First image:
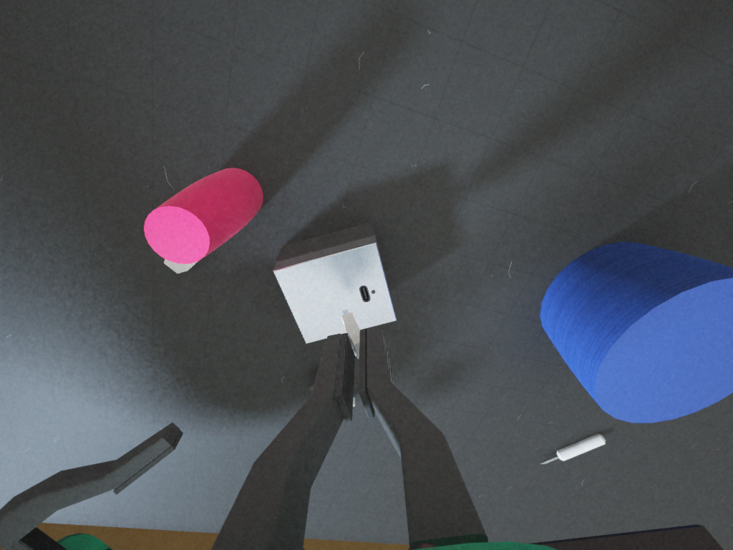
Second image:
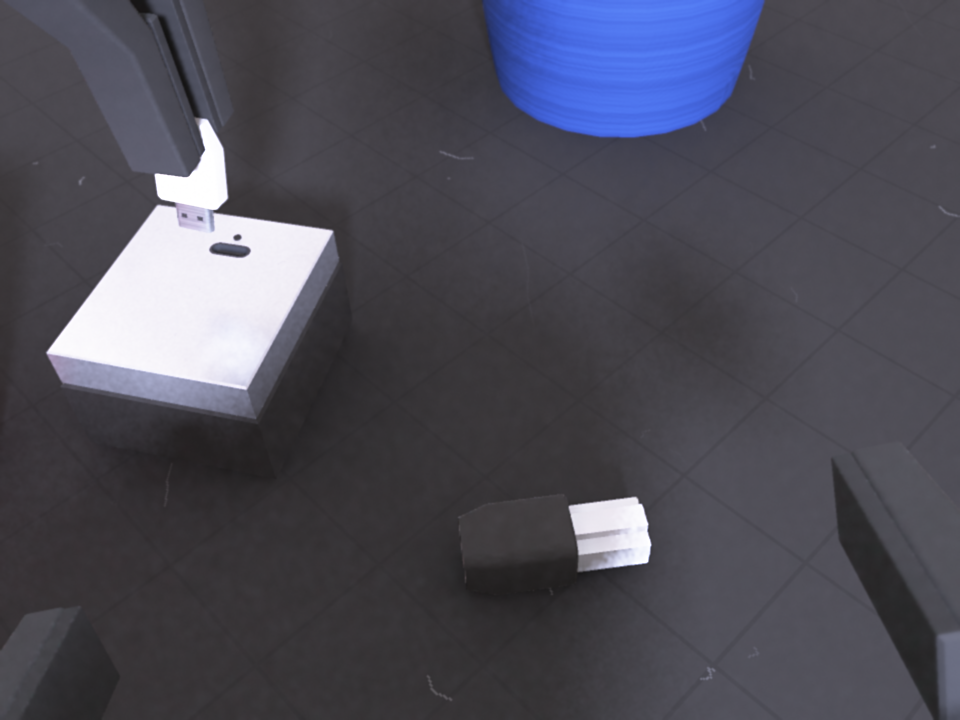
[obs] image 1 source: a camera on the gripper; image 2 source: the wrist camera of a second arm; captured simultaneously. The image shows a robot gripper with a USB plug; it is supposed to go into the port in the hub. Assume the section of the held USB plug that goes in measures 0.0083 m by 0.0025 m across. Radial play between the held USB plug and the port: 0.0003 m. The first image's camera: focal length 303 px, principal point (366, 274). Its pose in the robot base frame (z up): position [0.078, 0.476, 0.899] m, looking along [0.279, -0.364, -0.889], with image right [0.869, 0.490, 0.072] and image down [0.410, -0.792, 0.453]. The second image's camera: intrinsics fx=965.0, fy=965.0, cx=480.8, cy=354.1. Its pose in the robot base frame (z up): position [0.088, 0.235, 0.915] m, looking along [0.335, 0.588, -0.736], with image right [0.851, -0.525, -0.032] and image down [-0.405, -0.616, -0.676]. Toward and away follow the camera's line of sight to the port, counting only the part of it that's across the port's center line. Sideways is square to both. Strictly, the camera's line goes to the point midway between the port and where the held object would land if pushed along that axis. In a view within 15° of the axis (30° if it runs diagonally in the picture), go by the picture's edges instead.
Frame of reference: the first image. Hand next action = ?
Swing the USB plug's back end 12° left, pivoting on its tip. Move the USB plug 10 mm right and 2 mm towards the camera. Then push it straight in.

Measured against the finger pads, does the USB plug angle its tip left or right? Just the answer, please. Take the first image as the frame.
Left
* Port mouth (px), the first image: (364, 293)
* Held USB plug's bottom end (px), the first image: (346, 316)
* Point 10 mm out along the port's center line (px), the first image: (366, 304)
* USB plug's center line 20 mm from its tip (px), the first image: (357, 343)
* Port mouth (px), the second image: (229, 250)
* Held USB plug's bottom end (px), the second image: (196, 228)
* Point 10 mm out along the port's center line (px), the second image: (220, 216)
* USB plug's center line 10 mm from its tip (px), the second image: (191, 186)
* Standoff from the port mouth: 15 mm
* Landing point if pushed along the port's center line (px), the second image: (213, 278)
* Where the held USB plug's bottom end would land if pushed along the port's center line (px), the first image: (346, 299)
